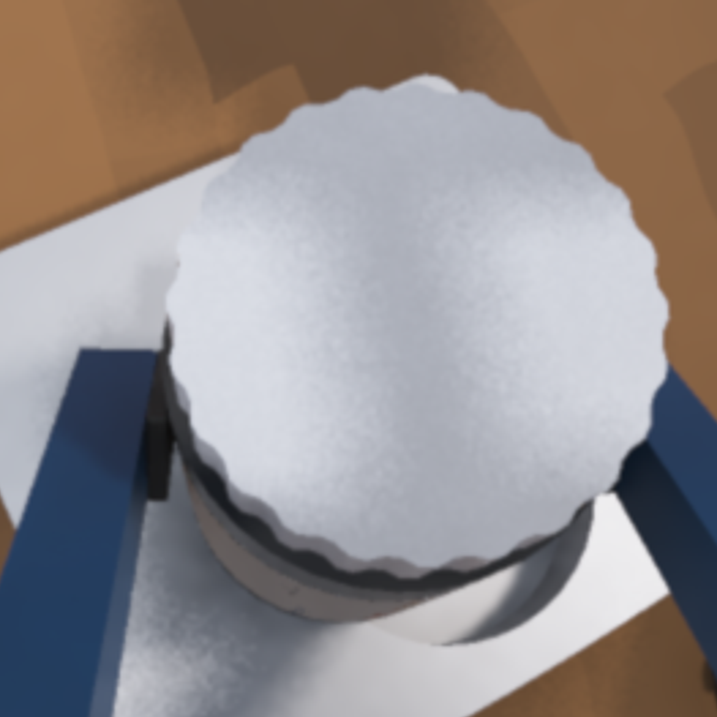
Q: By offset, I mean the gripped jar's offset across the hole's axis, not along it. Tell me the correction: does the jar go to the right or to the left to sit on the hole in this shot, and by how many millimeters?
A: To the right, 20.1 millimeters

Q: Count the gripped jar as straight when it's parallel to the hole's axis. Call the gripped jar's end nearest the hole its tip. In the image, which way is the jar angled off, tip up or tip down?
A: Tip down

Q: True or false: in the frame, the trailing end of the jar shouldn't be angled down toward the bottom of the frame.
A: False

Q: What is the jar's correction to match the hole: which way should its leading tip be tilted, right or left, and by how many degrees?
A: Left, 4 degrees

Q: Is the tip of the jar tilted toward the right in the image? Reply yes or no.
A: yes

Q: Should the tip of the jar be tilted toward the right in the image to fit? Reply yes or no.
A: no

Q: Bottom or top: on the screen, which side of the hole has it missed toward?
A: top
